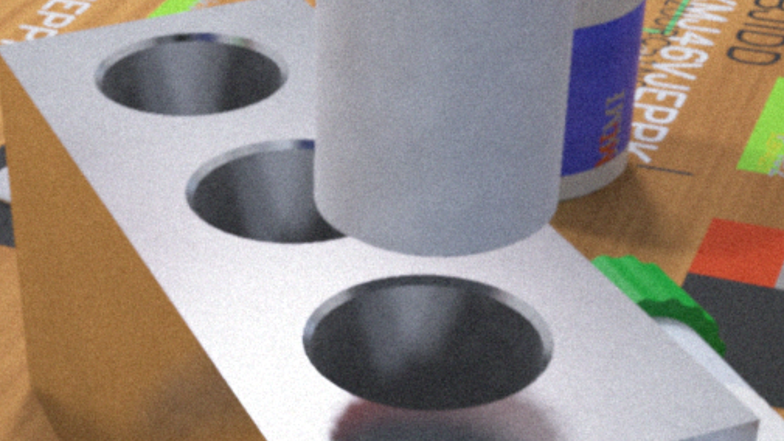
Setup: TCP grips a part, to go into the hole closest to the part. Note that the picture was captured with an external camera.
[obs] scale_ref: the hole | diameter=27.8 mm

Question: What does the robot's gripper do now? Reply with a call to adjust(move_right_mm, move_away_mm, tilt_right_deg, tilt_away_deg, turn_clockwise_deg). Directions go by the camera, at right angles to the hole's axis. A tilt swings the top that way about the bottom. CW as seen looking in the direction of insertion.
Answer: adjust(-0.2, 0.2, 0, 0, 0)
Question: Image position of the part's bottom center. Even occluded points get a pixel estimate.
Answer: [434, 202]
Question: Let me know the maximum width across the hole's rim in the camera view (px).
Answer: 234
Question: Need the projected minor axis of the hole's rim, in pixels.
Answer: 126
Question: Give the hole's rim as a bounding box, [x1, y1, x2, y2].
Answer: [310, 278, 544, 405]
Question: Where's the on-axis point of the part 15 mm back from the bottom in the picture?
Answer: [440, 80]
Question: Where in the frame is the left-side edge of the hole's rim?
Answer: [310, 333]
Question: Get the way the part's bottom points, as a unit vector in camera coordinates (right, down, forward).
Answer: [0.04, 0.81, 0.58]
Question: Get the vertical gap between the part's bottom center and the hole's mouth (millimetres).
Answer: 18.5
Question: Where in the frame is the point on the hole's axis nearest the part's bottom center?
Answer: [433, 201]
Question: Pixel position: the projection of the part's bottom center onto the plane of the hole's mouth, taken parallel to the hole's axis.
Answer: [428, 339]
